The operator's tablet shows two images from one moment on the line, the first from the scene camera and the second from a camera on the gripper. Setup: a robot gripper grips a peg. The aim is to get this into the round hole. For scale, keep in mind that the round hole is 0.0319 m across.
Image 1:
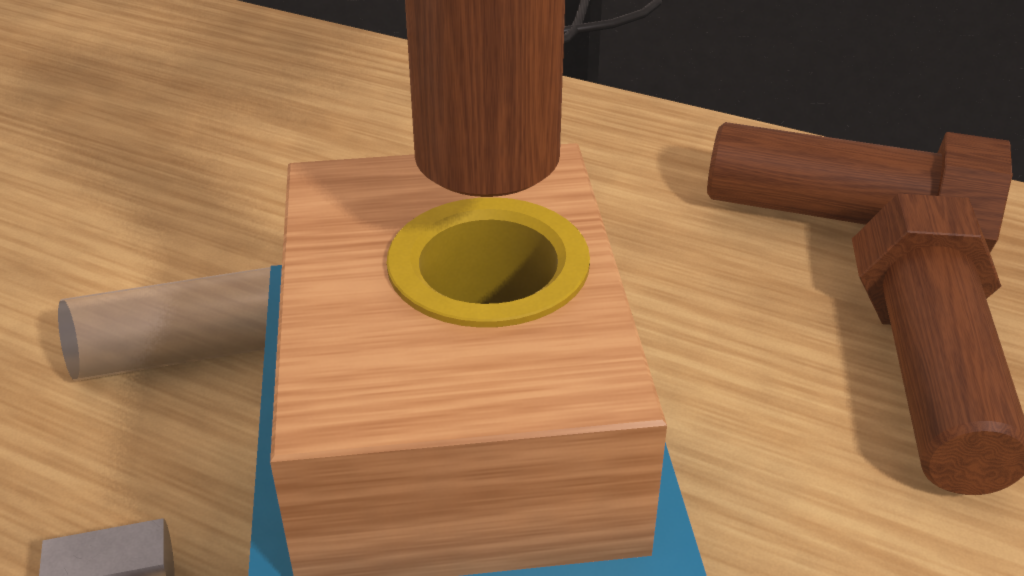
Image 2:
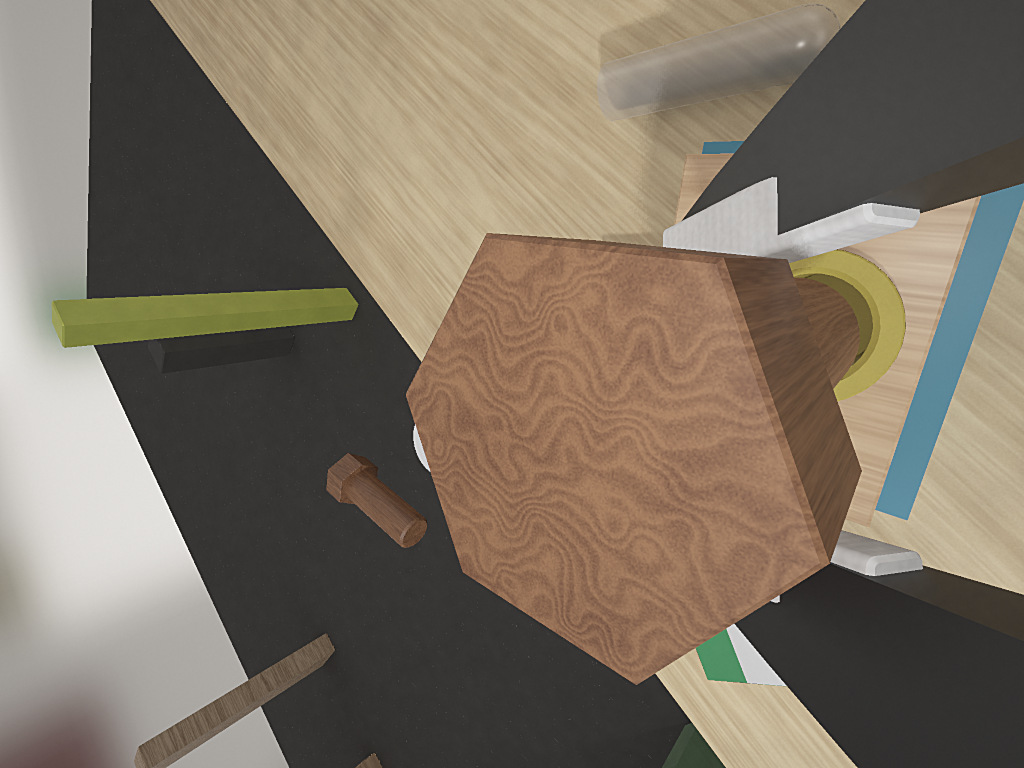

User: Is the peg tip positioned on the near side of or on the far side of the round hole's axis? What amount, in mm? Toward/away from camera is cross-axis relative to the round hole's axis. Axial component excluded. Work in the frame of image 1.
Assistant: 0 mm
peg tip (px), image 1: (487, 161)
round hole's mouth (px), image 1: (488, 253)
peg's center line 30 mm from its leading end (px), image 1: (485, 32)
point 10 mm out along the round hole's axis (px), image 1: (487, 218)
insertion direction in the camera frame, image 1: [0.00, 0.78, 0.63]
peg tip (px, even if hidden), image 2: (788, 338)
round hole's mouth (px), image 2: (806, 328)
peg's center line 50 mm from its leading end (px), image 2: (729, 368)
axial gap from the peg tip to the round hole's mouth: 25 mm
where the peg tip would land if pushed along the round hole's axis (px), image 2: (807, 328)
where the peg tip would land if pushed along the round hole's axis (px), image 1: (489, 253)
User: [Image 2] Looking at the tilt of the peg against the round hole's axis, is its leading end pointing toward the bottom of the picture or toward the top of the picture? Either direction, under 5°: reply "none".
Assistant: none
